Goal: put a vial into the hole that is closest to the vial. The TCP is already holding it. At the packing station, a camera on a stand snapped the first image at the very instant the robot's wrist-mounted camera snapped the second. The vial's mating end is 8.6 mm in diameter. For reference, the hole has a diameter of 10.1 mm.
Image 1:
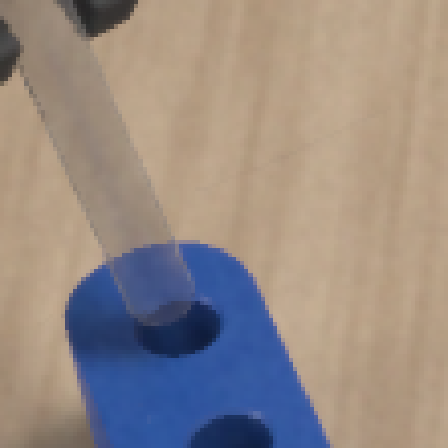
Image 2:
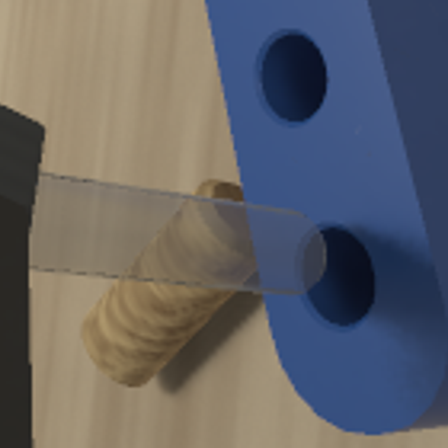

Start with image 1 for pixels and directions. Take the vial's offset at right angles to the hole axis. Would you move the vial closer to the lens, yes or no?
No

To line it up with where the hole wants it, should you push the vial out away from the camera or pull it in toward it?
Push out

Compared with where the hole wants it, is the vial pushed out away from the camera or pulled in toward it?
Pulled in

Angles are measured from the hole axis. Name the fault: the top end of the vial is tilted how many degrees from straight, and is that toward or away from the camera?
5 degrees toward the camera

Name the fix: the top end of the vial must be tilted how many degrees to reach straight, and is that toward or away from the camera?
5 degrees away from the camera

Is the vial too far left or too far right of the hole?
left

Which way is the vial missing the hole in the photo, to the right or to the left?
It's missing it to the left.

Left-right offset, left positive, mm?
1.3 mm

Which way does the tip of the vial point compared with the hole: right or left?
Right

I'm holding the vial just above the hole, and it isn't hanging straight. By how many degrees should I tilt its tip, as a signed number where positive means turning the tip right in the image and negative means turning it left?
-8°
